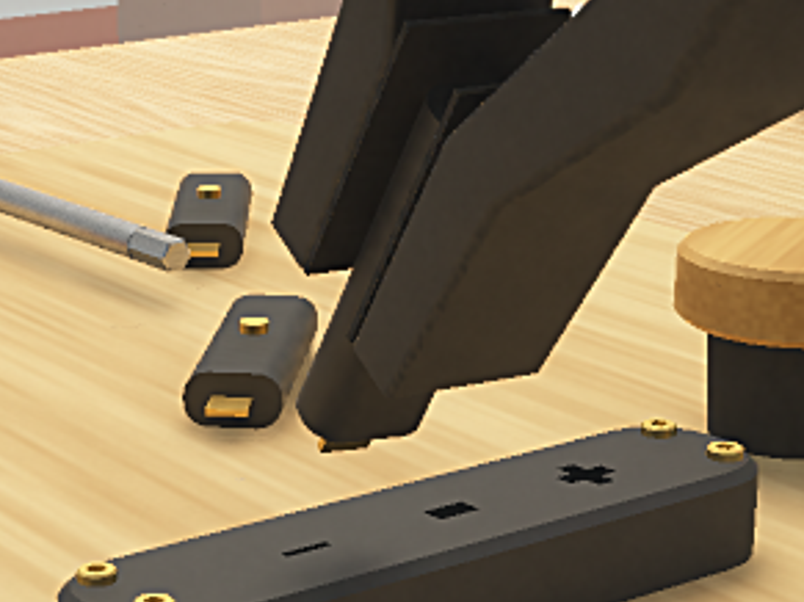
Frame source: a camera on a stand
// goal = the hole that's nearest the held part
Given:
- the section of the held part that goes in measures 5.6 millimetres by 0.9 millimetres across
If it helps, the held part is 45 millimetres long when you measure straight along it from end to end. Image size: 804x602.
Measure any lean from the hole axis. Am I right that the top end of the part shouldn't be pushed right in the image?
Yes
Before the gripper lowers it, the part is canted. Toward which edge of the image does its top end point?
Right
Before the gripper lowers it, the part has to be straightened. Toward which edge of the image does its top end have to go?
Left
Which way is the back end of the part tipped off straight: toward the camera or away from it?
The back end is tipped toward the camera.
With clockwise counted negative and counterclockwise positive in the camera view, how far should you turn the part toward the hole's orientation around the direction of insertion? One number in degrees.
+9.8°
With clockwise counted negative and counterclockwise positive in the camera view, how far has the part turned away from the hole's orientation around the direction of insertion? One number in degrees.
-9.8°
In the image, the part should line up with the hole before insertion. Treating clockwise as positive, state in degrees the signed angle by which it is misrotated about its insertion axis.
+9.8°
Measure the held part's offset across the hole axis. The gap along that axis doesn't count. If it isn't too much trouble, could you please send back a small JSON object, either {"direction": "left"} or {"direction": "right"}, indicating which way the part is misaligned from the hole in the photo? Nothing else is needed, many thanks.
{"direction": "right"}
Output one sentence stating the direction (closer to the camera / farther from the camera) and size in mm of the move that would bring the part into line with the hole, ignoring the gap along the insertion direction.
Move it 2.6 mm closer to the camera.
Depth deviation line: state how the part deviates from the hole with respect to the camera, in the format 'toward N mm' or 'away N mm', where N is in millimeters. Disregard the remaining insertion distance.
away 2.6 mm
